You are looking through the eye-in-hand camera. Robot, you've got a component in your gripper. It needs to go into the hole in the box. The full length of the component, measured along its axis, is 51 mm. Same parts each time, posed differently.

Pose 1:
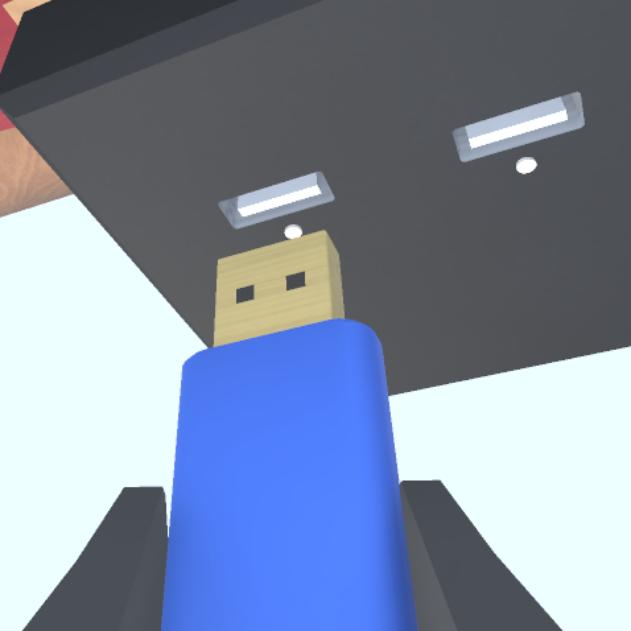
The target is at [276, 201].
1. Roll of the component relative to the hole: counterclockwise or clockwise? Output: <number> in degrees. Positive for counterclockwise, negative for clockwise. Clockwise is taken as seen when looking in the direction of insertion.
0
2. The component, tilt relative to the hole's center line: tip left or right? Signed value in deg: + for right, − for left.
0
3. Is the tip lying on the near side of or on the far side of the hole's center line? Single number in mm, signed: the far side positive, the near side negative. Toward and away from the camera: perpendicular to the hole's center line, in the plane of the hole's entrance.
0.1
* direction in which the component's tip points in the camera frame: [0.01, -0.75, 0.66]
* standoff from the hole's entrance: 7.9 mm

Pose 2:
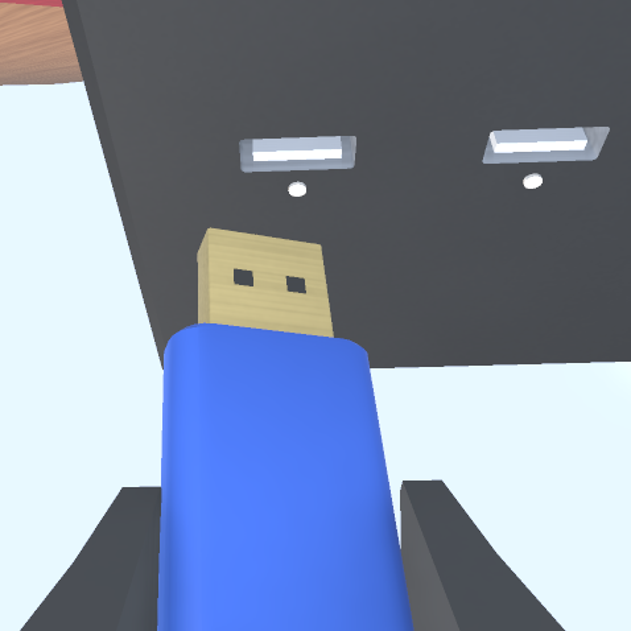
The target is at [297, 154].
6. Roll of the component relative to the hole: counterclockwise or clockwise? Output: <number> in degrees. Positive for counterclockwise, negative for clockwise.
-20
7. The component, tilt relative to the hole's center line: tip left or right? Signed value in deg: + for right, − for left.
-3
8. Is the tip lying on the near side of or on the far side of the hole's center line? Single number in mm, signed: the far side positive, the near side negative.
3.3
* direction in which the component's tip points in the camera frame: [-0.05, -0.79, 0.62]
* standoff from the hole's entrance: 10.0 mm

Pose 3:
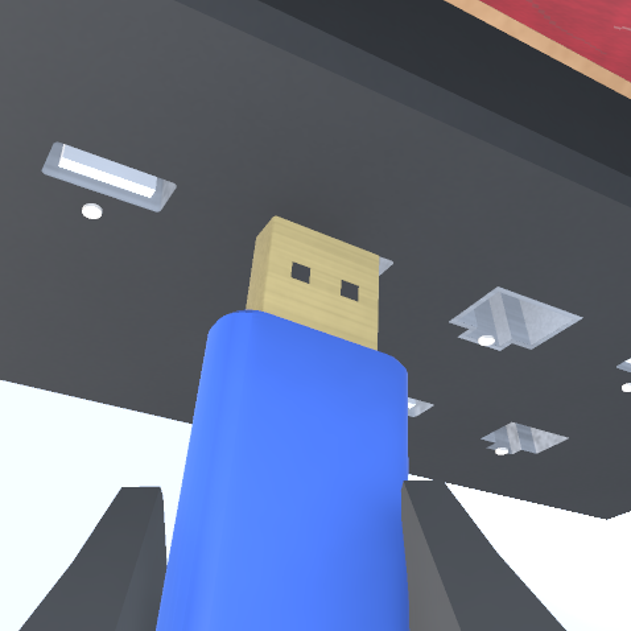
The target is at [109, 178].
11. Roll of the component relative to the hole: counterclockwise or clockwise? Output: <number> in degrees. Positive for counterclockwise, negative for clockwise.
3
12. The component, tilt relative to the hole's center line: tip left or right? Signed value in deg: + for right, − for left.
6
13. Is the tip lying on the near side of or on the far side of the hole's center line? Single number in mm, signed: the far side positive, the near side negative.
5.0
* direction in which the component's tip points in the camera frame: [0.12, -0.79, 0.60]
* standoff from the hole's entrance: 3.0 mm
